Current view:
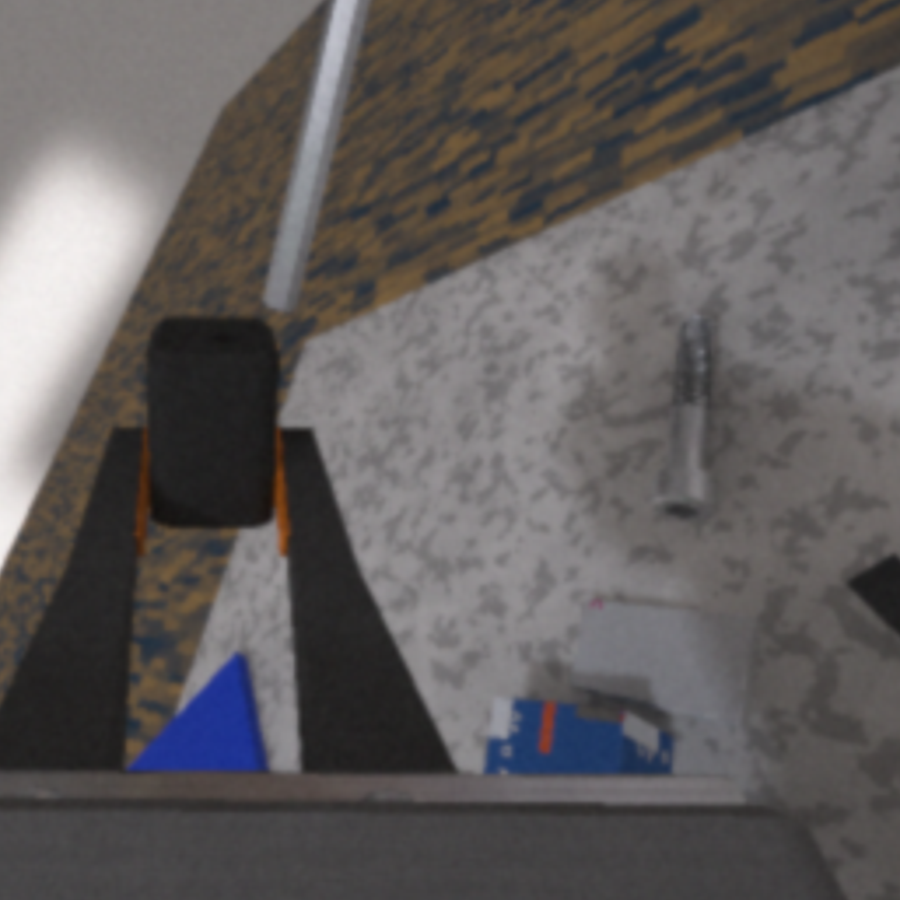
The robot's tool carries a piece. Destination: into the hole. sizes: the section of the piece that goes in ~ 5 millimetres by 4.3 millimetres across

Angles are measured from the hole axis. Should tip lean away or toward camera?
toward
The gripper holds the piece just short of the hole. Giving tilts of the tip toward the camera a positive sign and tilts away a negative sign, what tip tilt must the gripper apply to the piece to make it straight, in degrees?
+6°
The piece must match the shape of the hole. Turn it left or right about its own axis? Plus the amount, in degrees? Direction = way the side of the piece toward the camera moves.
Can't tell exactly from this view: somewhere between 54 deg left and 5 deg left. A closer look or another angle would help.
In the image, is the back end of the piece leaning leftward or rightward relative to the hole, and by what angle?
Rightward, 10°
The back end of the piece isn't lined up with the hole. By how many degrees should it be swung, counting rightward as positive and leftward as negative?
-10°
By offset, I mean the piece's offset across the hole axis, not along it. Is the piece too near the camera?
Yes
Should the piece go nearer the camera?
No
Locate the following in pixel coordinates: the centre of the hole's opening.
[226, 338]
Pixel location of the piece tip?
[278, 306]
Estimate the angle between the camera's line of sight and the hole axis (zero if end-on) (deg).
74 deg
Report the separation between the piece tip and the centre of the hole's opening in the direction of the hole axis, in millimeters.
6.9 mm
